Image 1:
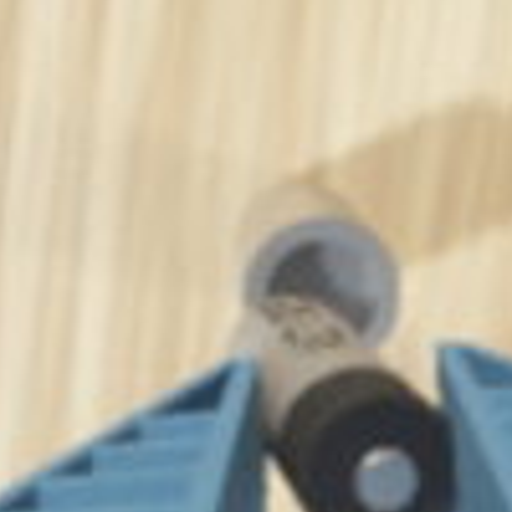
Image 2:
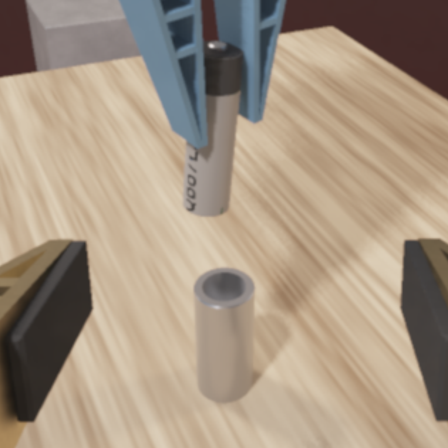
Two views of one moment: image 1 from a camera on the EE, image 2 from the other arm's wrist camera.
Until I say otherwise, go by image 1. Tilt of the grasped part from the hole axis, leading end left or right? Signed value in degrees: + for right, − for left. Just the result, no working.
-6
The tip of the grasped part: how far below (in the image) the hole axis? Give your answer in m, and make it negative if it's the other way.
0.0007
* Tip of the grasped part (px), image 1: (286, 360)
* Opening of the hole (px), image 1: (322, 296)
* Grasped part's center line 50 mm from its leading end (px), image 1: (384, 478)
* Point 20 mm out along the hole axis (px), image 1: (335, 324)
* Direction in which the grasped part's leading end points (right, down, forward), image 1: [-0.25, -0.22, 0.94]
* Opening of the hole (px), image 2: (224, 286)
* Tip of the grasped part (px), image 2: (206, 205)
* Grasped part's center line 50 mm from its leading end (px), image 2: (217, 48)
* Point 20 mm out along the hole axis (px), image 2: (223, 239)
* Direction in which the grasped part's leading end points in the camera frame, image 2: [-0.11, 0.87, 0.48]
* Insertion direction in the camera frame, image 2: [-0.04, 0.84, 0.54]
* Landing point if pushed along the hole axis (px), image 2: (208, 295)
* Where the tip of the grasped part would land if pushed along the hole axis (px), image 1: (270, 303)
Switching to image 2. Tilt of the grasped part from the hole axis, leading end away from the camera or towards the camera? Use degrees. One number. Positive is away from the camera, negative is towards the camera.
-3
